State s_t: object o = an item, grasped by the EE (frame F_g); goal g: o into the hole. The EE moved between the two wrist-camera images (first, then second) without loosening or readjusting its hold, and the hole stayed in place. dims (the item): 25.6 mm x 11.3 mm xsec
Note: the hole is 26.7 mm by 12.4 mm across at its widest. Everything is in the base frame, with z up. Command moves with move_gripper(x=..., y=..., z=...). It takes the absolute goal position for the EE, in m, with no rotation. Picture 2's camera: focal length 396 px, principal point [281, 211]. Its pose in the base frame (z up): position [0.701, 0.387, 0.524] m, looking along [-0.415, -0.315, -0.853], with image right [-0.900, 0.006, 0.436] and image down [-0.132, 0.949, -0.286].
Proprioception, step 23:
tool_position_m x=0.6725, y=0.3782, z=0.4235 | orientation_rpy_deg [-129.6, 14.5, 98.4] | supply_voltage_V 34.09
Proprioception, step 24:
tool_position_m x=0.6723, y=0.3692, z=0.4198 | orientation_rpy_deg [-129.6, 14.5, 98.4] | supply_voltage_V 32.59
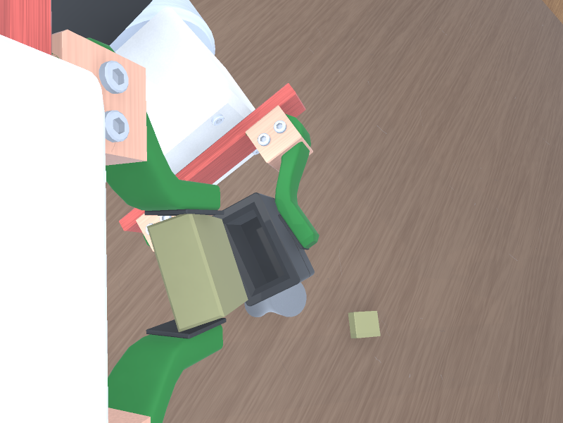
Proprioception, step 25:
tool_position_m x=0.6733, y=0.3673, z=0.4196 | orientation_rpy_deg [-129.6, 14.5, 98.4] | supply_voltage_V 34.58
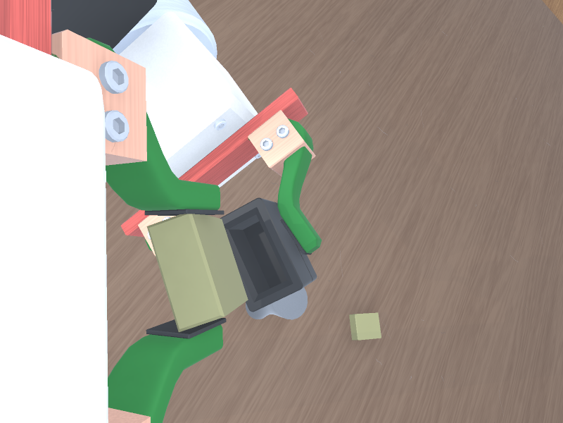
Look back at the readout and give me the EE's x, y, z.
x=0.6733, y=0.3673, z=0.4196
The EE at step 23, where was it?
x=0.6725, y=0.3782, z=0.4235
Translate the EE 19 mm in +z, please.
move_gripper(x=0.6733, y=0.3673, z=0.4386)
